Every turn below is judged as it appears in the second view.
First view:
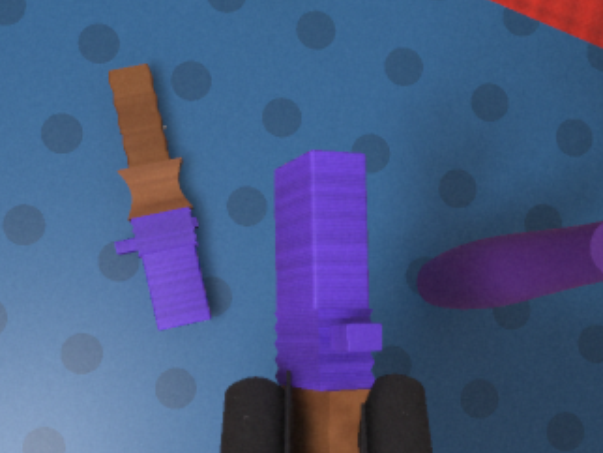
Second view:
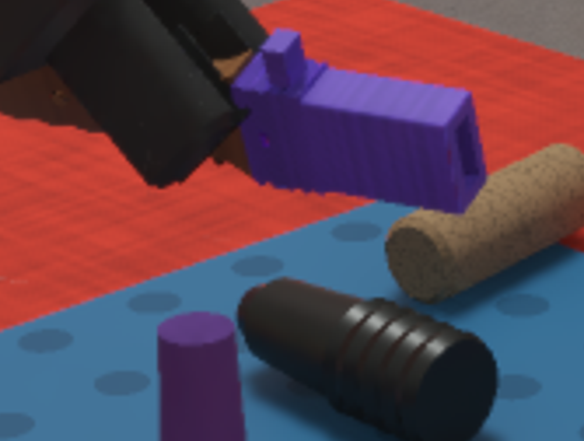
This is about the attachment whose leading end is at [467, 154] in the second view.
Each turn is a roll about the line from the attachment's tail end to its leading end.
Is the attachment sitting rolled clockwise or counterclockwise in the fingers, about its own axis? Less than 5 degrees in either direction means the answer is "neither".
Counterclockwise
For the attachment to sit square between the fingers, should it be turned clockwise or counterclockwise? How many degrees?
23.4 degrees clockwise
